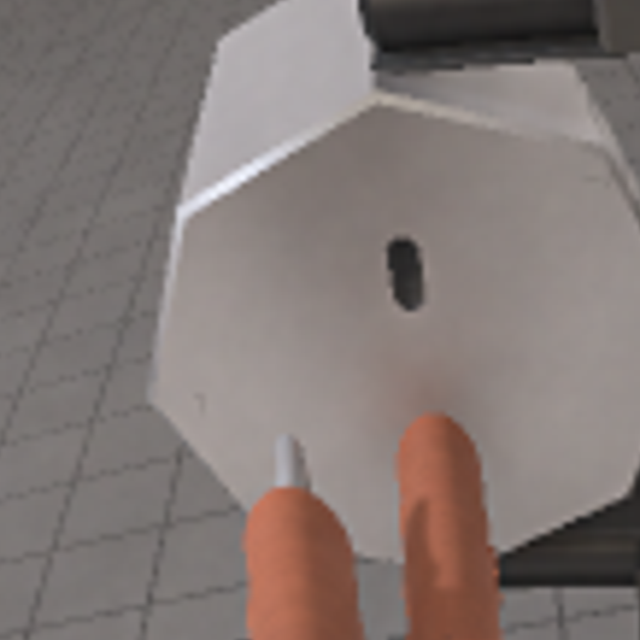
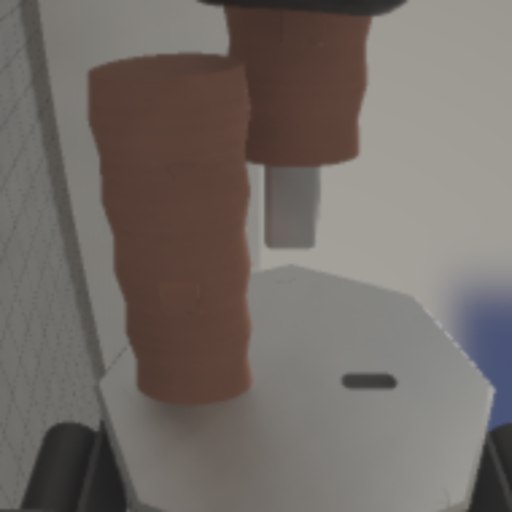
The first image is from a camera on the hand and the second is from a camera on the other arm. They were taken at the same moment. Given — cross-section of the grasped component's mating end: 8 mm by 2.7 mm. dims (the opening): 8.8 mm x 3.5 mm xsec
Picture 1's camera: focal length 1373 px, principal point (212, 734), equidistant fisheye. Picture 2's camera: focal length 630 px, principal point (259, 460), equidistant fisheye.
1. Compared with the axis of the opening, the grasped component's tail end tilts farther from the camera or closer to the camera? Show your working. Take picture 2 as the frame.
If it were straight, the grasped component would be seen about 57° from end-on
It's seen about 52° from end-on
Its tail end leans 57 - 52 = 5° closer to the camera, so its tip points farther from the camera
Answer: closer
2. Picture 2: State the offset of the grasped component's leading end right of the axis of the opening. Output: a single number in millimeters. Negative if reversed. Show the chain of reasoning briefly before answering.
Tip at (290, 243), opening at (369, 381)
Gap along the axis ≈ 15.1 mm
Pushed straight in, it lands at (287, 319)
Its miss has a component of 88.0 px left
Scale that way ≈ 6.33 px/mm
Offset = 88.0 / 6.33 = 13.9 mm
Answer: -13.9
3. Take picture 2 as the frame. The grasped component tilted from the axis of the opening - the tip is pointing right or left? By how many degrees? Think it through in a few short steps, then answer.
Tip at (290, 243)
30 mm back along its center line: (297, 56)
If it were straight, that would be at (296, 51)
The difference has a component of 2.6 px right
At about 8.21 px/mm, that's 2.6 / 8.21 = 0.3 mm
Its tail end leans asin(0.3 / 30) = 1° that way, so its tip points left
Answer: left, 1°
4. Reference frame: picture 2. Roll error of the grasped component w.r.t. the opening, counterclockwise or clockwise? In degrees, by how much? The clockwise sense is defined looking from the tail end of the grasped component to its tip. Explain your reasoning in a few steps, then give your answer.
Across its tip, its midline runs from (264, 244) to (316, 243)
Matched to the opening, that would run from (264, 243) to (316, 244)
So it's rolled about 2° counterclockwise
Answer: counterclockwise, 2°
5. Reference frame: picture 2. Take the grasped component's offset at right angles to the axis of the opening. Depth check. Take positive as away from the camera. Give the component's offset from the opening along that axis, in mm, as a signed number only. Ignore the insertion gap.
+12.3
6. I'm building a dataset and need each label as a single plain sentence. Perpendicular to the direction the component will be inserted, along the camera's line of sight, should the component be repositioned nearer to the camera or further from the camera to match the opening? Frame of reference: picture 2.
It should be repositioned nearer to the camera.
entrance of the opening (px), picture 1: (406, 274)
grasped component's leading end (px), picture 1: (292, 464)
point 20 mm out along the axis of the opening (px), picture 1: (415, 369)
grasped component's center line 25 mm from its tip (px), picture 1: (306, 621)
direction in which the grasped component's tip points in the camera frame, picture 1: [0.00, -0.70, 0.71]
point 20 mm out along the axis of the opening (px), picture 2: (388, 274)
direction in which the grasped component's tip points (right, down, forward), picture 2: [0.00, 0.53, 0.85]
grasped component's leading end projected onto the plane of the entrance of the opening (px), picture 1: (296, 388)
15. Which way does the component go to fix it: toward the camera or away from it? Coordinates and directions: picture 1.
Toward the camera, 14.1 mm.
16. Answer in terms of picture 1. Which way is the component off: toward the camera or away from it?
Away from the camera, 14.1 mm.
